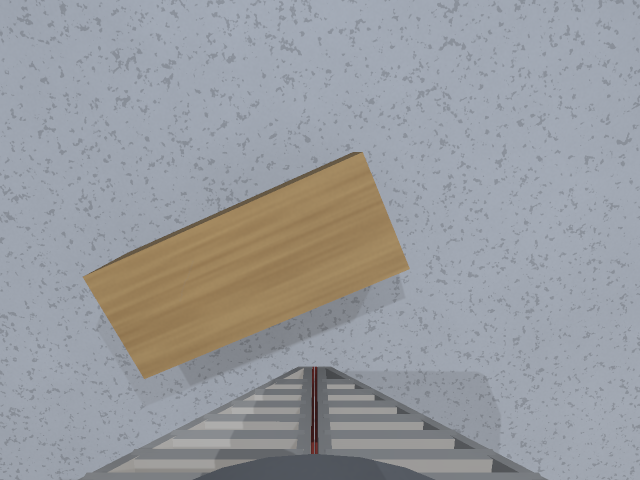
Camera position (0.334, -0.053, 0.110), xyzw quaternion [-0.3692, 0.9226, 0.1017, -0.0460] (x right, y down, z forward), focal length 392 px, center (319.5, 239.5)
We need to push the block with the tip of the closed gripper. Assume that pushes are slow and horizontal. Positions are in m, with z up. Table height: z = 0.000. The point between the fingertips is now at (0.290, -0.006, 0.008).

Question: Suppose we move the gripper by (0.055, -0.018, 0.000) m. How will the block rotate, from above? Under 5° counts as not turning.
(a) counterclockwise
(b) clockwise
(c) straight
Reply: b

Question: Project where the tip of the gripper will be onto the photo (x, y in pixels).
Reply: (207, 204)

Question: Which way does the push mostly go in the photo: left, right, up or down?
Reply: up

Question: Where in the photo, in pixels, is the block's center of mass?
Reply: (253, 260)
